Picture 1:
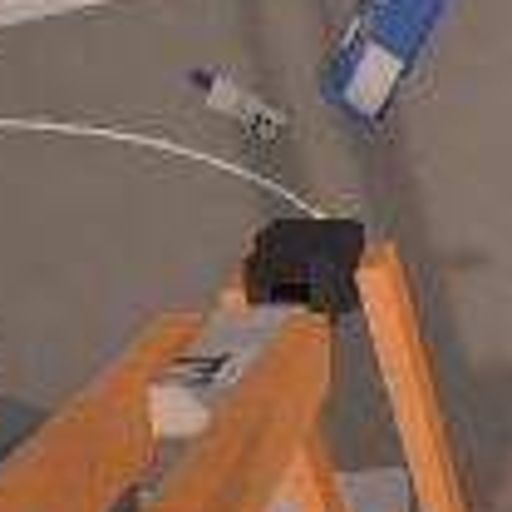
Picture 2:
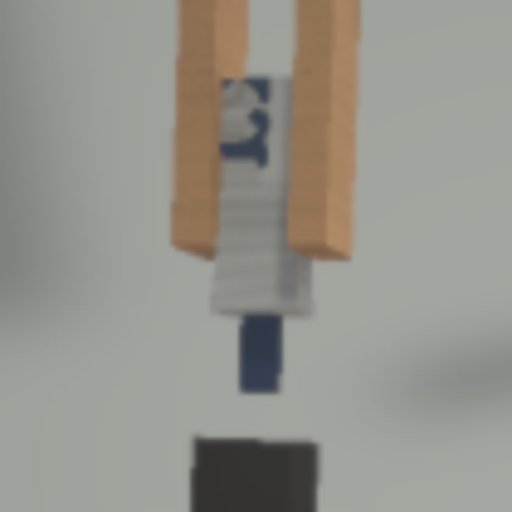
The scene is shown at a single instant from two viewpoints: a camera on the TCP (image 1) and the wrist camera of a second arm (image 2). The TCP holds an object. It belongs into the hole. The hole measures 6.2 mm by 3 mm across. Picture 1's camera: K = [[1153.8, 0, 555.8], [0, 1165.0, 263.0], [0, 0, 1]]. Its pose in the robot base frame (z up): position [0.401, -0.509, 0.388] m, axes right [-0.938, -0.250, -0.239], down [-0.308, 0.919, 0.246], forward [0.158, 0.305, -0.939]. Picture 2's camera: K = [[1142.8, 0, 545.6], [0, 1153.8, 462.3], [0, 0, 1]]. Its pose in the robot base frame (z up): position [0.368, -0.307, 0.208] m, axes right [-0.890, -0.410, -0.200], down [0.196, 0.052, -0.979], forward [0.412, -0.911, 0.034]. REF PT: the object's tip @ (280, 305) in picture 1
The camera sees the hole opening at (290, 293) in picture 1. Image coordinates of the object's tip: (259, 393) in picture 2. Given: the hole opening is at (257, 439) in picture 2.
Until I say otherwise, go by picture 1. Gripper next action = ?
It's lined up and straight, so slide it straight in.

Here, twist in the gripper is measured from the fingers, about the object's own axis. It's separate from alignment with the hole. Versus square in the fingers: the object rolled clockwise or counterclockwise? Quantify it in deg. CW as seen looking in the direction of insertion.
Can't tell exactly from this view: somewhere between 28 degrees clockwise and 7 degrees counterclockwise. I'd look again from closer, or from another side.
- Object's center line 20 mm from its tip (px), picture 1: (247, 347)
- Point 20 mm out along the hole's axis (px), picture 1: (259, 332)
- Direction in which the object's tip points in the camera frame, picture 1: [0.00, -0.26, 0.97]
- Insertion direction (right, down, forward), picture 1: [-0.01, -0.25, 0.97]
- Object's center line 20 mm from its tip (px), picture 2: (264, 249)
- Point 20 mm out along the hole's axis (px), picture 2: (263, 295)
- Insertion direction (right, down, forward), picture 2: [-0.04, 1.00, 0.01]
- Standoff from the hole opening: 6 mm
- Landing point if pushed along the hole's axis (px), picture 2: (257, 439)
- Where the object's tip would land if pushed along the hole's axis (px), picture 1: (289, 293)
